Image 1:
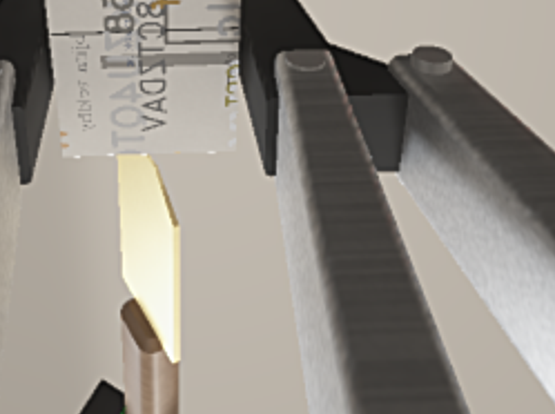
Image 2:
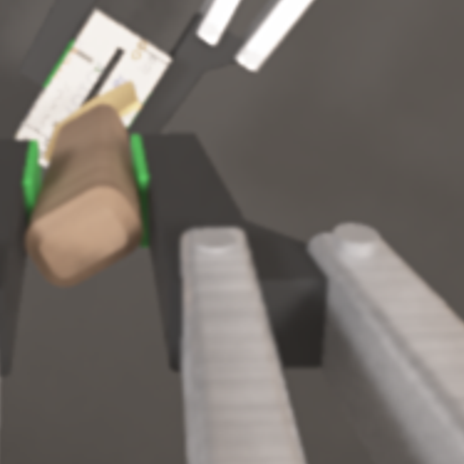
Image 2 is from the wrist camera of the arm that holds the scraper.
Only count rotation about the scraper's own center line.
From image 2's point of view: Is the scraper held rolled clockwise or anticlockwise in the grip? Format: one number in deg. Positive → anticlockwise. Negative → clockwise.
+29.3
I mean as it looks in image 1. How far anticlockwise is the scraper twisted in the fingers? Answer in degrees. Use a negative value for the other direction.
-29.3
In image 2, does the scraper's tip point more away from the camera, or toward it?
away
